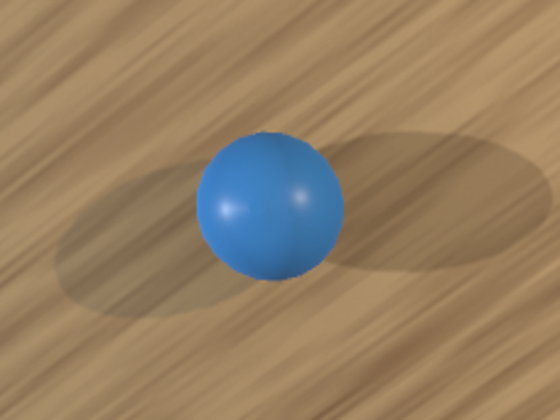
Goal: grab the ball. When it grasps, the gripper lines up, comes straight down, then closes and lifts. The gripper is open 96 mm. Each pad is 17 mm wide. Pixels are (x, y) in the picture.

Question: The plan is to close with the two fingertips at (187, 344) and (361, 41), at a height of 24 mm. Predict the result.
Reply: It's held firmly, and lifts cleanly.
